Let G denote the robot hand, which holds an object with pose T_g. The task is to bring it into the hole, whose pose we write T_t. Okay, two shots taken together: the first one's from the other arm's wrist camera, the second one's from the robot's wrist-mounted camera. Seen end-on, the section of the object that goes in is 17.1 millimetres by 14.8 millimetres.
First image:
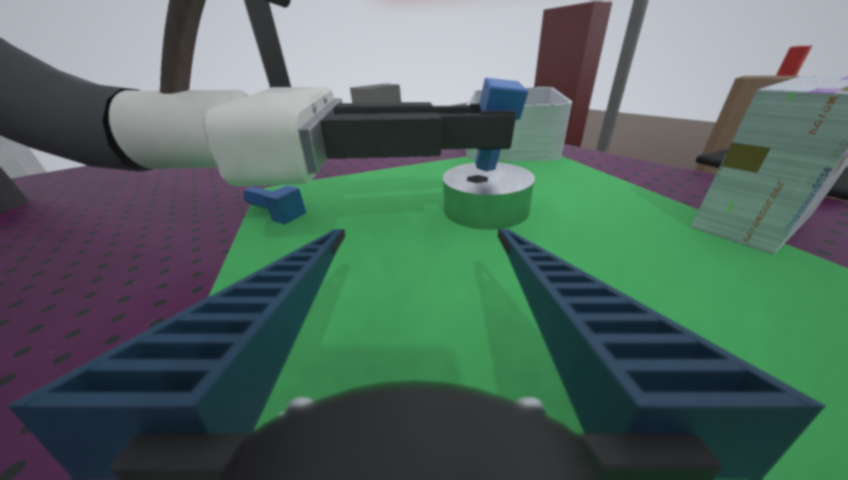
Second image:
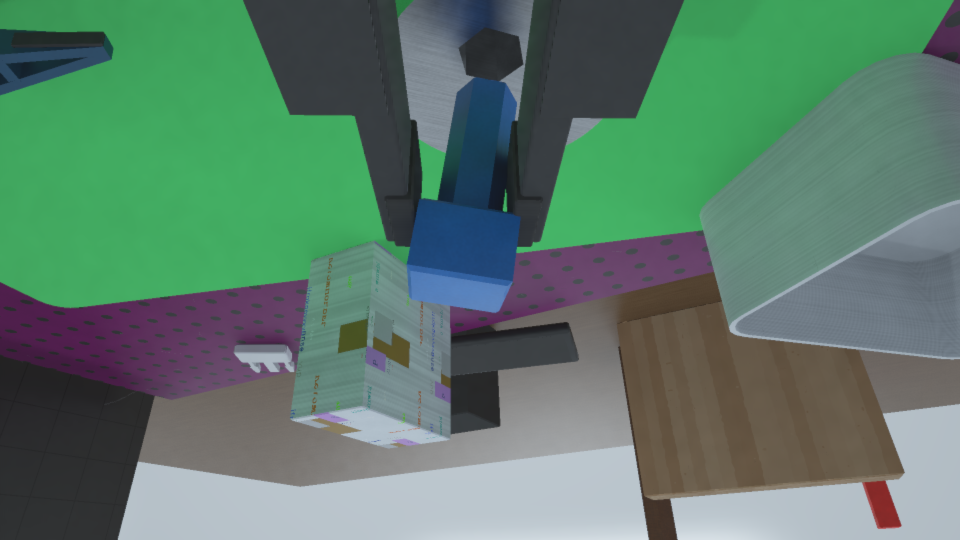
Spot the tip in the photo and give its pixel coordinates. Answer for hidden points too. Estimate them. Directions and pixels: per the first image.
(484, 167)

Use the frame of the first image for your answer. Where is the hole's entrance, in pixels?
(477, 179)

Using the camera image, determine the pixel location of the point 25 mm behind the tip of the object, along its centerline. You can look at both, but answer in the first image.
(492, 135)

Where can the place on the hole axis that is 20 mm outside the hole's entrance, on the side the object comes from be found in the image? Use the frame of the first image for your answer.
(478, 153)

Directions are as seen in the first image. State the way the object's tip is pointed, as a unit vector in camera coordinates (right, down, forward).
[-0.10, 0.75, 0.65]

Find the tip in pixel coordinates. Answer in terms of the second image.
(487, 94)

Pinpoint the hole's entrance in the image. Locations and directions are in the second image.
(491, 56)

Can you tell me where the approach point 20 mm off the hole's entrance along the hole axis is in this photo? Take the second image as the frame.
(494, 108)

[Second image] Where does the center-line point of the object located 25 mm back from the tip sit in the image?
(475, 172)

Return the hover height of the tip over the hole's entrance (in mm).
9.5

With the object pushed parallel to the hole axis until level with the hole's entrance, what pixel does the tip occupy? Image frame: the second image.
(486, 71)

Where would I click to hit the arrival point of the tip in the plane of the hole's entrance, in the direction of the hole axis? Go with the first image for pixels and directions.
(484, 179)

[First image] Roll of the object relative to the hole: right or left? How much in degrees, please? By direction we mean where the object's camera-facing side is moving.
12 degrees right

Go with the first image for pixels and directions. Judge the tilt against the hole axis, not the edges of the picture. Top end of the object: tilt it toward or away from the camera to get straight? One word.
away

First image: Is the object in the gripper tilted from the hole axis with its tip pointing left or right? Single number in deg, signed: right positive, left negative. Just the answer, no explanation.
-10

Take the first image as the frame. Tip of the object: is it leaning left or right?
Left.

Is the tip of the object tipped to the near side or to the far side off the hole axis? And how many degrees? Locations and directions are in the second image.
7 degrees to the near side

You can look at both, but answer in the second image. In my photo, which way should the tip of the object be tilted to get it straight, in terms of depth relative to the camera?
Away from the camera
